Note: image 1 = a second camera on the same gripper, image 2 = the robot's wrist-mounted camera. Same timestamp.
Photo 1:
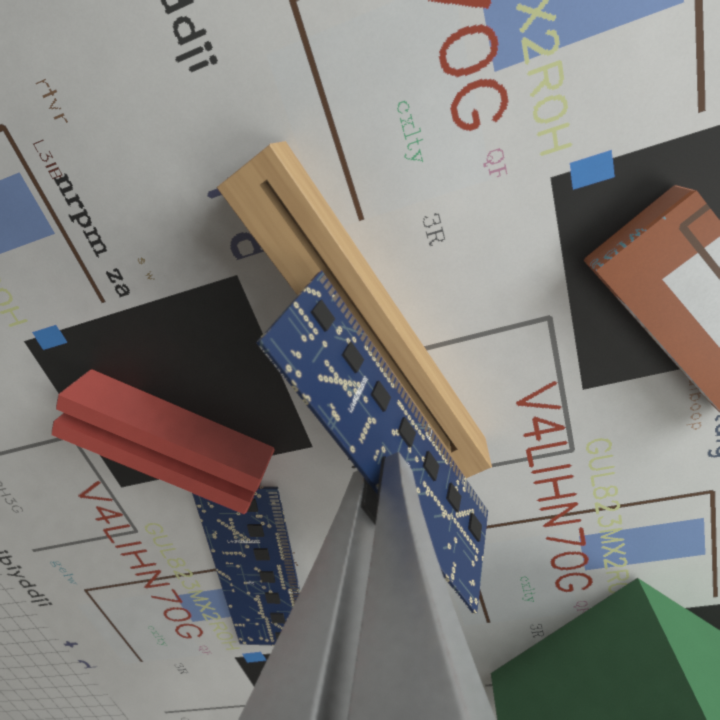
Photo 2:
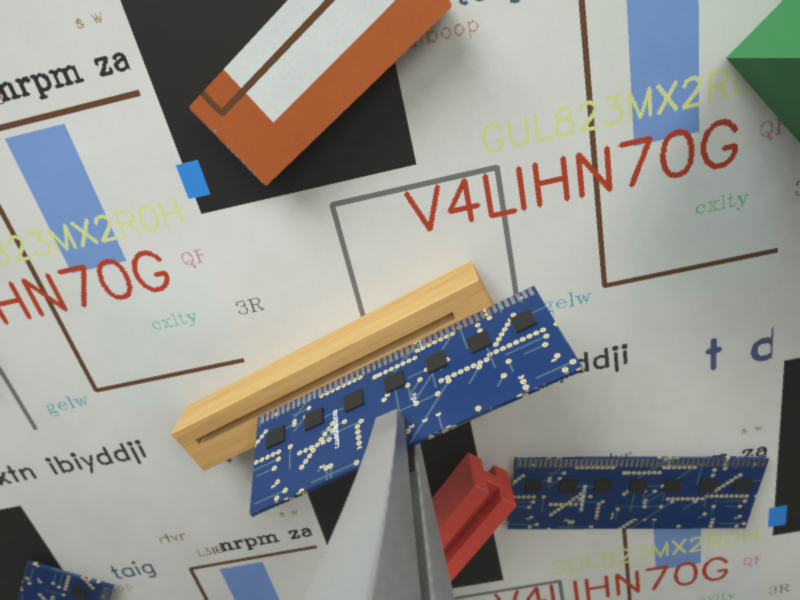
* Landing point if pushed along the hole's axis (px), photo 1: [412, 399]
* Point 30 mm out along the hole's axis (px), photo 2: [306, 438]
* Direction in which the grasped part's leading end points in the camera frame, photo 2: [-0.14, -0.58, 0.80]

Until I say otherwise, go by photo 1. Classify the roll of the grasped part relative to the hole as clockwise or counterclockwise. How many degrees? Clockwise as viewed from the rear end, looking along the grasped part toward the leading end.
1 degree clockwise

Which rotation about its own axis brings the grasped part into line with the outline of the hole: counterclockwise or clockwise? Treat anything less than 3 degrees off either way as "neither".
neither
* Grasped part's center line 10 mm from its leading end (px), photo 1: [405, 425]
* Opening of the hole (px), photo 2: [319, 382]

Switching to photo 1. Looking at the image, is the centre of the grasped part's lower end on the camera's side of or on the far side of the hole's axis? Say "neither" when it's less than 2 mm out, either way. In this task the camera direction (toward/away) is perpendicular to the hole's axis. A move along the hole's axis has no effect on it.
Far side

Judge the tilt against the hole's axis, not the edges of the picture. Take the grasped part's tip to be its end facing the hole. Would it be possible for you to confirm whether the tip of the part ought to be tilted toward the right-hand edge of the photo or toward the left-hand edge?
It ought to be tilted toward the left-hand edge.

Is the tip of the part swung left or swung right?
It's swung right.
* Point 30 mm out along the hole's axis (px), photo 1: [359, 380]
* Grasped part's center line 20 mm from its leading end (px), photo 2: [399, 400]
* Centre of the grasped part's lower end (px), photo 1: [412, 404]
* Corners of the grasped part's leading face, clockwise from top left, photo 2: [264, 413], [525, 288], [527, 292], [267, 416]
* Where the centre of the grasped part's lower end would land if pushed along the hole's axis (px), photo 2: [390, 351]
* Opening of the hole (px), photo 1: [369, 331]

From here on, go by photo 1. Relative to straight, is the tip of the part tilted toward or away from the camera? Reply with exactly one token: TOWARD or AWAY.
TOWARD

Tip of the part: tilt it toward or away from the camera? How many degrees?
Away, 9°
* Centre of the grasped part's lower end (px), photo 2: [390, 355]

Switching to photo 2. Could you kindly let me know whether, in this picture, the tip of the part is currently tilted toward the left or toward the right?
The tip is tilted toward the left.

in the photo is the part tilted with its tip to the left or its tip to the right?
left
